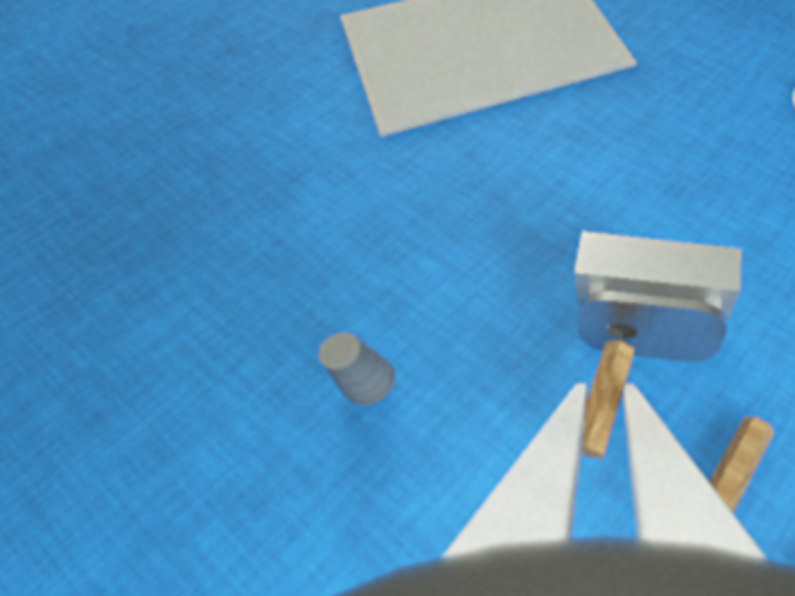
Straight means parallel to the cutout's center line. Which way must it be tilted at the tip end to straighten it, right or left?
left
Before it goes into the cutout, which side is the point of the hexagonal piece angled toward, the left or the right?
It's angled toward the right.
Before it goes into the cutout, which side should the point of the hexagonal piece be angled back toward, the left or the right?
It should be angled back toward the left.
